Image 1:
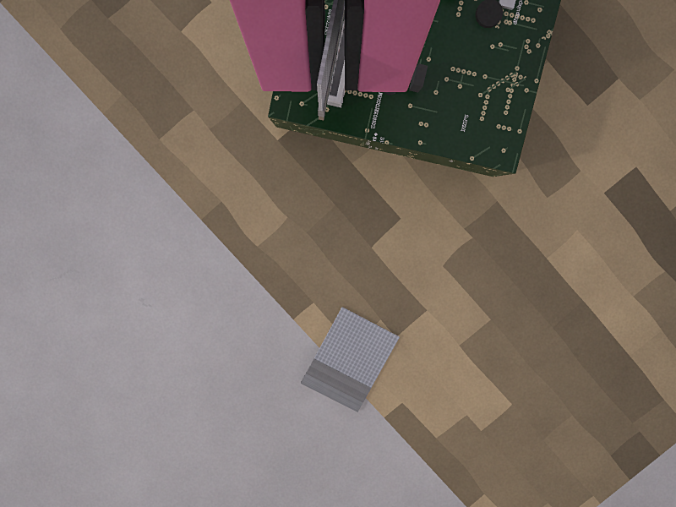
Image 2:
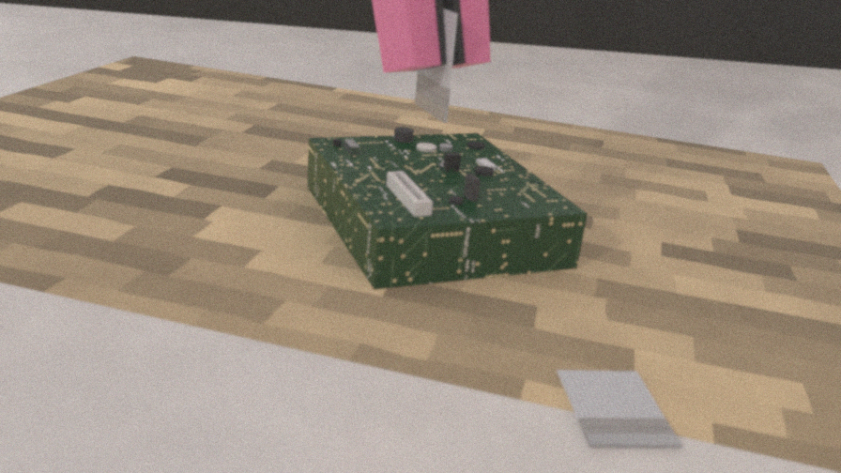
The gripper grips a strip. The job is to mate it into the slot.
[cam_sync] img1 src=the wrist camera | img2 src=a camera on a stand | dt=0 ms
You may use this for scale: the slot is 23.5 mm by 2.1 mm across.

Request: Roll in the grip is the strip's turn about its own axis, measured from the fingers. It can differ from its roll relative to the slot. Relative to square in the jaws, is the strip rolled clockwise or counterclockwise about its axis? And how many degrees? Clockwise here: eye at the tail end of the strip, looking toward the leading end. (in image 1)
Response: Clockwise, 12 degrees
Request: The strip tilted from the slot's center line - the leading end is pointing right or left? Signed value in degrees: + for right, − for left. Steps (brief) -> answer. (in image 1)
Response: Leading end at (331, 68)
30 mm back along its center line: (333, 13)
If it were straight, that would be at (330, 18)
The difference has a component of 2.7 px right
At about 6.35 px/mm, that's 2.7 / 6.35 = 0.4 mm
Its tail end leans asin(0.4 / 30) = 1° that way, so its leading end points left
=> -1
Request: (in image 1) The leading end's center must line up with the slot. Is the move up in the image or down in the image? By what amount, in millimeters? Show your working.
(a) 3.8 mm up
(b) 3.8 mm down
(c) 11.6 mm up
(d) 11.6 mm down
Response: Leading end at (331, 68), slot at (342, 52)
Gap along the axis ≈ 28.2 mm
Pushed straight in, it lands at (332, 95)
Its miss has a component of 43.5 px down in the image
Scale that way ≈ 3.76 px/mm
Offset = 43.5 / 3.76 = 11.6 mm
=> c
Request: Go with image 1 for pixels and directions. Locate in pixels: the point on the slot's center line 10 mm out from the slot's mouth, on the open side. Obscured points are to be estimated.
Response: (342, 40)
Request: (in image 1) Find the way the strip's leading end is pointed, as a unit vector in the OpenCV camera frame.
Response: [-0.02, -0.09, 1.00]
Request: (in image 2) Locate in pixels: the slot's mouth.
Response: (409, 185)
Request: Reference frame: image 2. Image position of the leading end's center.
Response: (430, 112)
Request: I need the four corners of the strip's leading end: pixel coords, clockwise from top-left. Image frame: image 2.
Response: (414, 103), (417, 103), (446, 122), (443, 122)
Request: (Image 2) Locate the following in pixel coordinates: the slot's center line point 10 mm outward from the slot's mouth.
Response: (411, 156)
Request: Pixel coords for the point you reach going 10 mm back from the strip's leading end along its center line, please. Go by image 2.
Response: (433, 79)
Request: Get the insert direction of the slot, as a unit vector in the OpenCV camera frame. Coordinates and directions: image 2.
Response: [-0.09, 0.90, 0.42]
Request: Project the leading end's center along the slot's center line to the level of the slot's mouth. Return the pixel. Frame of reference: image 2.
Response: (421, 199)
